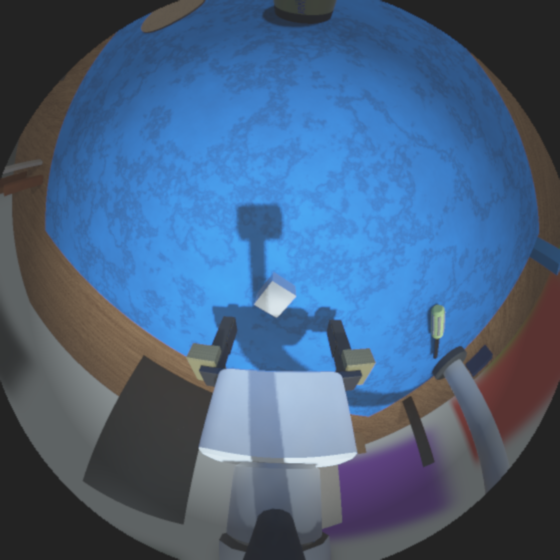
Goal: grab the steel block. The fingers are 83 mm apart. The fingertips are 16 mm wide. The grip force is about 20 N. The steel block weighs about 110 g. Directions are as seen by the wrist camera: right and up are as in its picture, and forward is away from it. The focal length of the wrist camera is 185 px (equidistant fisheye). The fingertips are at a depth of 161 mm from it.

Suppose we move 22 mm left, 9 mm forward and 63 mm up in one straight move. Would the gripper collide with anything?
Yes.

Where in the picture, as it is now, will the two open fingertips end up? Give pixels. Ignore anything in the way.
[216, 256] and [302, 257]

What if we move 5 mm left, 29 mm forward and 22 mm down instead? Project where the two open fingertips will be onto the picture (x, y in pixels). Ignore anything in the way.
[239, 337] and [315, 339]
